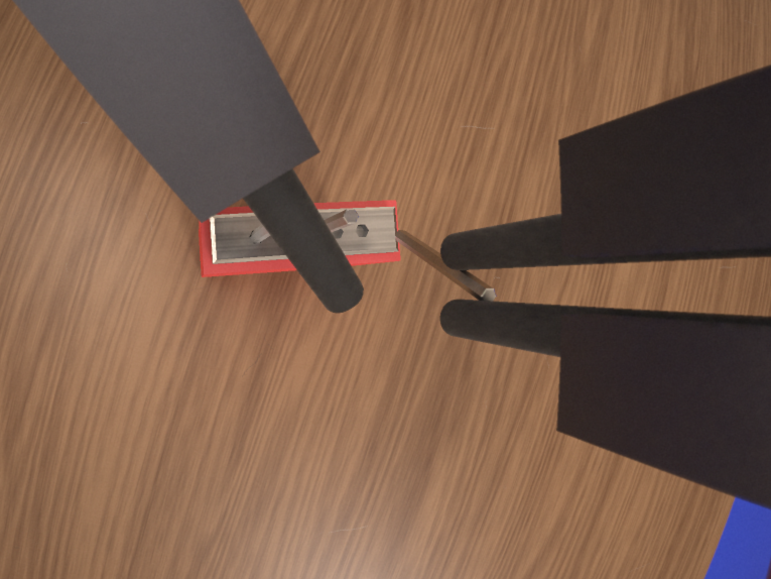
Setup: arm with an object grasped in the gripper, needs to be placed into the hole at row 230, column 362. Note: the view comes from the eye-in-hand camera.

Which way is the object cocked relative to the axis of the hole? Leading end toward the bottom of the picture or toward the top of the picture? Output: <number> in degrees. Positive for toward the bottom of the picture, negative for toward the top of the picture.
-18
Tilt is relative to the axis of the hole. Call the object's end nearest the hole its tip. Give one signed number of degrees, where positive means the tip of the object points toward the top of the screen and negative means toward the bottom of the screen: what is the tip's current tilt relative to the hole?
18
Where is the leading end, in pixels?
(400, 235)
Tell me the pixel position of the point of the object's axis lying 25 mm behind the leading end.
(428, 254)
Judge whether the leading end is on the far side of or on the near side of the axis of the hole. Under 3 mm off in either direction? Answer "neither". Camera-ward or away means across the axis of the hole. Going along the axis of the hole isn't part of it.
far side
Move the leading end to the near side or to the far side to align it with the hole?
near side
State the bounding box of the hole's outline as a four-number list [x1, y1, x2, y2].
[355, 224, 368, 237]
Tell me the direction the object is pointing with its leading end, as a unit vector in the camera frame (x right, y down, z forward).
[-0.28, -0.32, 0.90]
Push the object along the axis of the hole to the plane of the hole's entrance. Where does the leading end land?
(381, 240)
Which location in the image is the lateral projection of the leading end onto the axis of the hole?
(379, 225)
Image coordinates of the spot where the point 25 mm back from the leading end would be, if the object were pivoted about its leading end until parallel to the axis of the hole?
(427, 229)
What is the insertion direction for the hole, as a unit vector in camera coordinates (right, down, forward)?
[-0.27, 0.00, 0.96]
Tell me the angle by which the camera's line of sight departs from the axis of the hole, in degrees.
17
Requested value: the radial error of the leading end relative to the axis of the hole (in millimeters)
8.6
